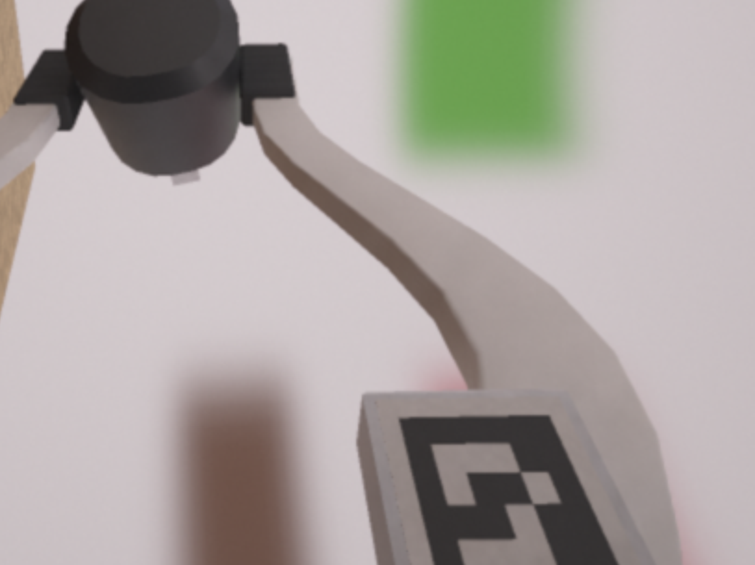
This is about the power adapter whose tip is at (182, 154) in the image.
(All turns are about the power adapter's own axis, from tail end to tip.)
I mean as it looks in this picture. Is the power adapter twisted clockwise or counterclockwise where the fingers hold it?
counterclockwise
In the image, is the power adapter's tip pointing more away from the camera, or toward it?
away
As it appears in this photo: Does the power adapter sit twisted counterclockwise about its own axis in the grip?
yes
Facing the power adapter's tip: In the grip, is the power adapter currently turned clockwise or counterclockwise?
clockwise
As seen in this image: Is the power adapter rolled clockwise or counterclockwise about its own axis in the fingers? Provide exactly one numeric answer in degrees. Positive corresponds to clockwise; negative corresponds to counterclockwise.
-11
